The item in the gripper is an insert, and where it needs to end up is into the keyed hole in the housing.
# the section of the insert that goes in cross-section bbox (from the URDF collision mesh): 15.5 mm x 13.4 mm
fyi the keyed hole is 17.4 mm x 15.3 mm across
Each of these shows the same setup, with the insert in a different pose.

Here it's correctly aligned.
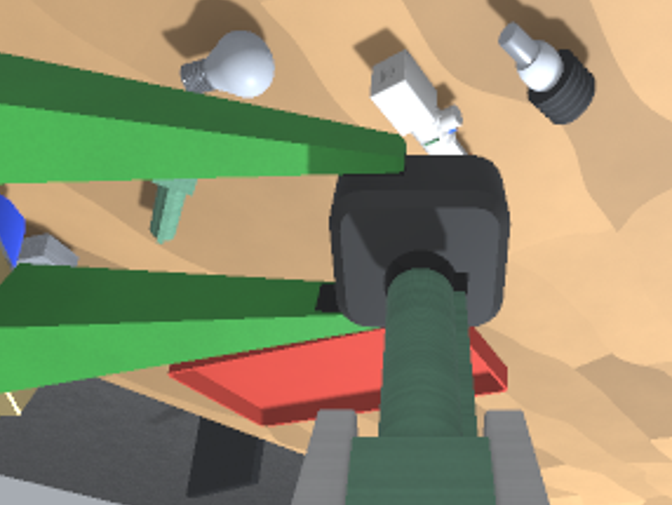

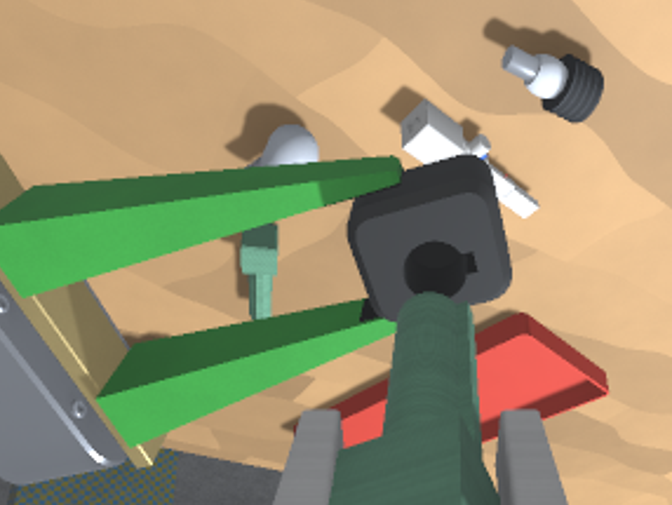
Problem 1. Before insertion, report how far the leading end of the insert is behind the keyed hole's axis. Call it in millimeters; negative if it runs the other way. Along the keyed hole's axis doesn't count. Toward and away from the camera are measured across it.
-2

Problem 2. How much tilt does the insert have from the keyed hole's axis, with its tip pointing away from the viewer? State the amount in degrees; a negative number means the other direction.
3

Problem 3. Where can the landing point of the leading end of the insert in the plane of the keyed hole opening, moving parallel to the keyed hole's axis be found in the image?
(431, 265)

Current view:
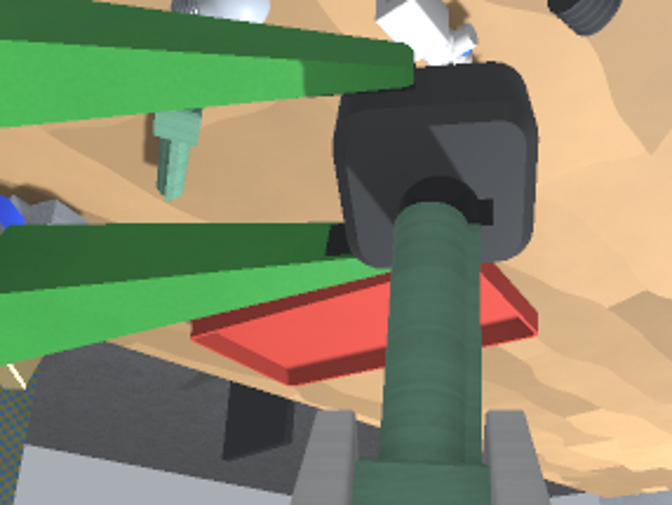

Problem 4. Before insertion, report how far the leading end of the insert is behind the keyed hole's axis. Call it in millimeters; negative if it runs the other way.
1

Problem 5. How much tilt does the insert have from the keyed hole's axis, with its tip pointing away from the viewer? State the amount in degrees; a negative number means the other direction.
-18

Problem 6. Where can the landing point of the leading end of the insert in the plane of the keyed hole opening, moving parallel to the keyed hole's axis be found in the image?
(431, 220)

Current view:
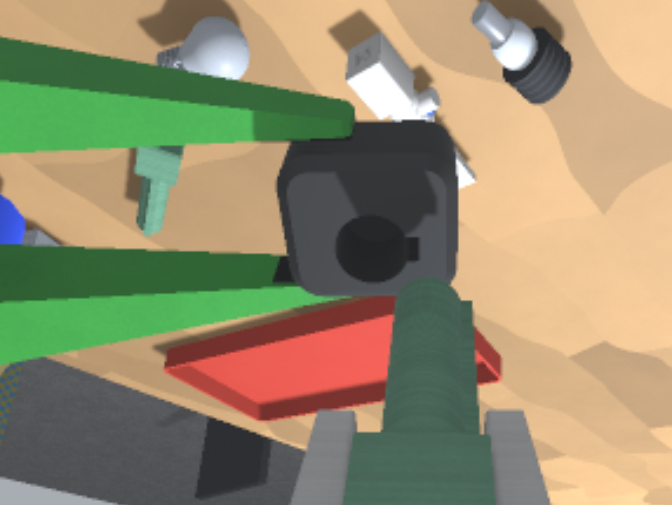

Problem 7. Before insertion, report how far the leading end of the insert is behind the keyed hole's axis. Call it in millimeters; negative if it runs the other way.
7

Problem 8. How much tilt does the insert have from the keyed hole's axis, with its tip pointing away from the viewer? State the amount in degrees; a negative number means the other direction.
3

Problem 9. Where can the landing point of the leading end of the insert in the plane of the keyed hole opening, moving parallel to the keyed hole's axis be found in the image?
(427, 281)
